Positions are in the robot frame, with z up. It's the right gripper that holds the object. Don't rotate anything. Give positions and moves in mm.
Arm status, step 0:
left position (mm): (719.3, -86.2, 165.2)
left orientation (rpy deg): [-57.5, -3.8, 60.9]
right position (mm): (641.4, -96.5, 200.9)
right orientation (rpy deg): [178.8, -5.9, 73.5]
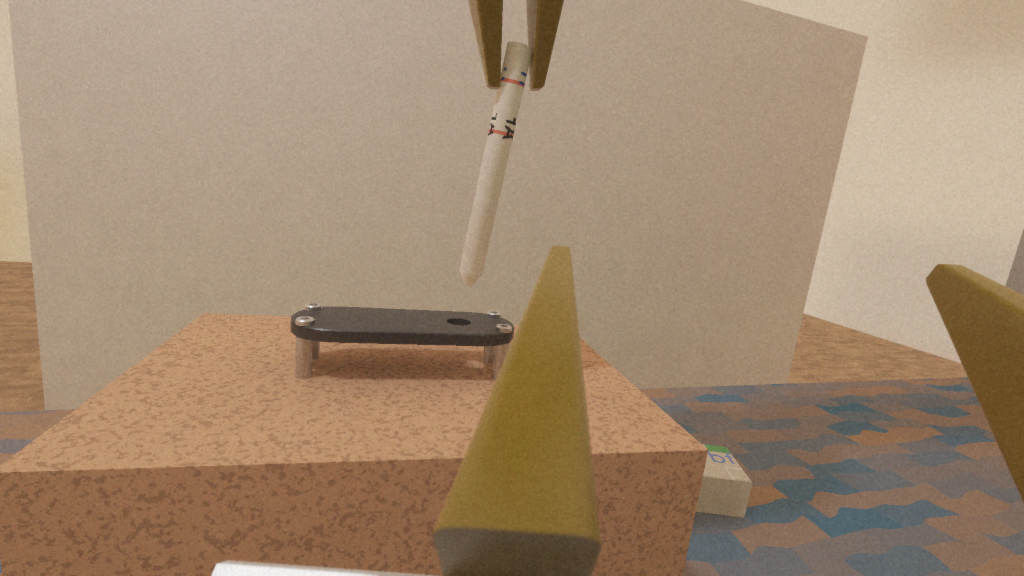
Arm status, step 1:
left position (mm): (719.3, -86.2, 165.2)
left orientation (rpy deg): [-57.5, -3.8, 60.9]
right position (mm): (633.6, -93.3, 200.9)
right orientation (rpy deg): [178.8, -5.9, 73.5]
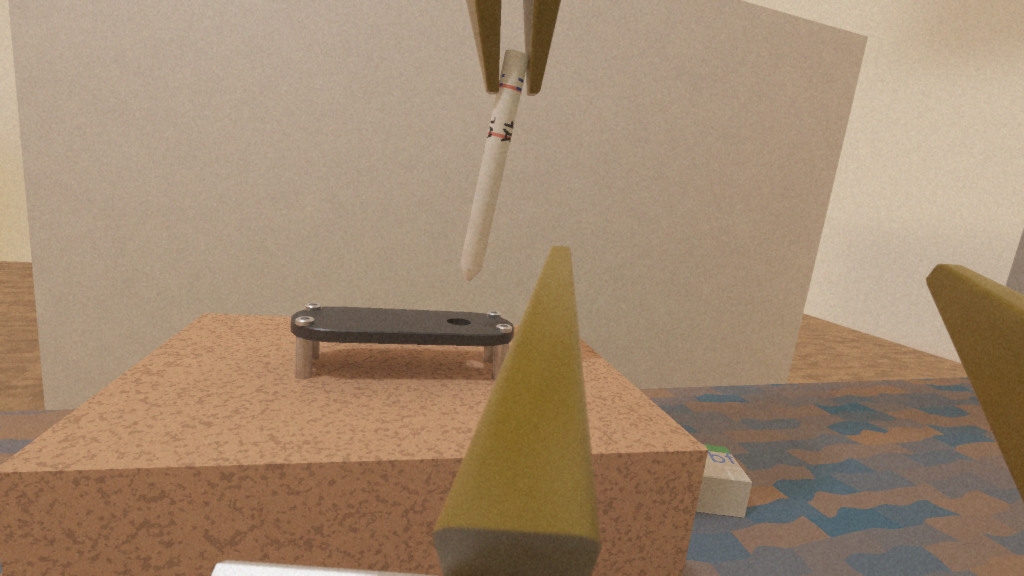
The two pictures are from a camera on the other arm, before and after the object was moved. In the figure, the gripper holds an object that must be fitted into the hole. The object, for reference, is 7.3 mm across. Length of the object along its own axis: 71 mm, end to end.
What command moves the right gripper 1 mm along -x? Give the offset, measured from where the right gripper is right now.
(-1.0, 0.0, 0.0)
